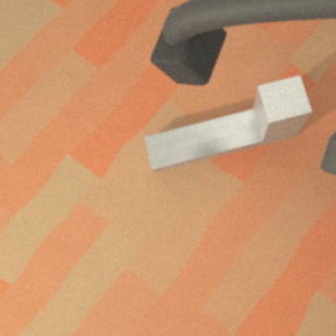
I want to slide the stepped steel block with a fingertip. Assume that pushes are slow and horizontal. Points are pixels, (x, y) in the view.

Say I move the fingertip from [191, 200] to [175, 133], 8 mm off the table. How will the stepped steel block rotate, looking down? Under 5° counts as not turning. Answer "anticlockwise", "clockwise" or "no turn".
clockwise
